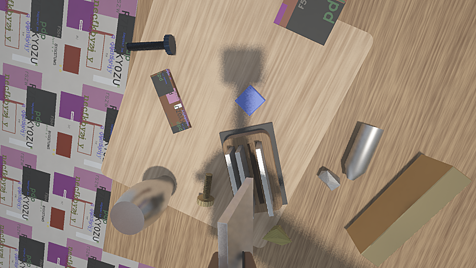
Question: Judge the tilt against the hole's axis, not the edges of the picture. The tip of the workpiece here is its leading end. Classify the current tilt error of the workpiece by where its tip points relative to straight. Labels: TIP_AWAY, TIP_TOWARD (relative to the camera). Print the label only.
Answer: TIP_TOWARD

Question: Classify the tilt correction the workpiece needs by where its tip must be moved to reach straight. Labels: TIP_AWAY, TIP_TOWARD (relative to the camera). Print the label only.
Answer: TIP_AWAY

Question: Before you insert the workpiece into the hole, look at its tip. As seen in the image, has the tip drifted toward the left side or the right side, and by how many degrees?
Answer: The right side, 9 degrees

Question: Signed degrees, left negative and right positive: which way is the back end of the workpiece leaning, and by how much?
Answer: -9°

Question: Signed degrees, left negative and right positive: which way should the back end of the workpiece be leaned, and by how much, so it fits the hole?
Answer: +9°

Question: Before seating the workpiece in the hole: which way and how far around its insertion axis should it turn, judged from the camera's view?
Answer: counterclockwise 12°

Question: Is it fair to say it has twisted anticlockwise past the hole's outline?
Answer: No
